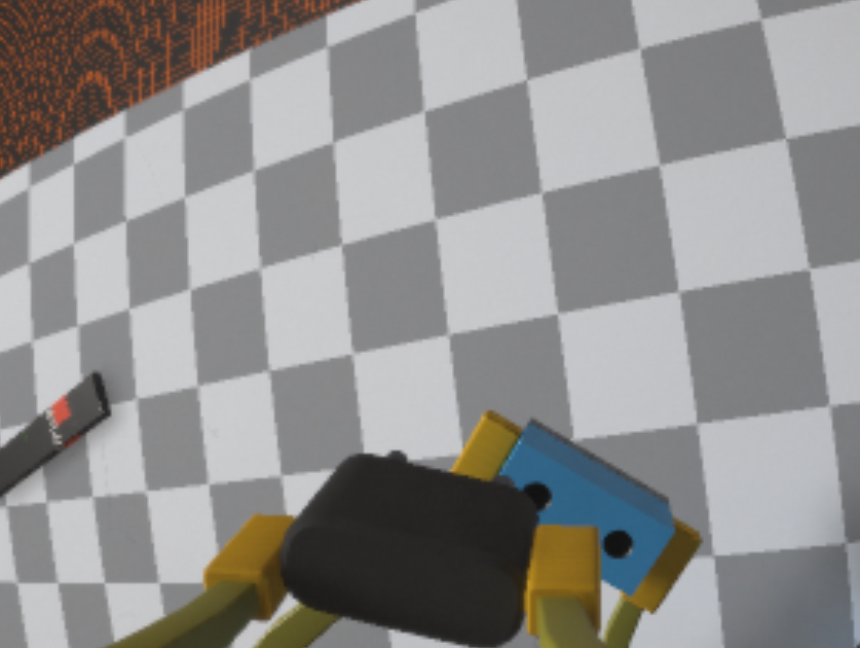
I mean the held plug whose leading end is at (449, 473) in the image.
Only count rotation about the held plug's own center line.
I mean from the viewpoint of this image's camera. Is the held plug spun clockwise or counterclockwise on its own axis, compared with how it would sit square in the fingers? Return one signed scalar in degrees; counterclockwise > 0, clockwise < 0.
-12
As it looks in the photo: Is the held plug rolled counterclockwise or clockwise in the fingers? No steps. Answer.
Clockwise
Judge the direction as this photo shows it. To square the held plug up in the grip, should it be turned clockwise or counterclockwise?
Counterclockwise
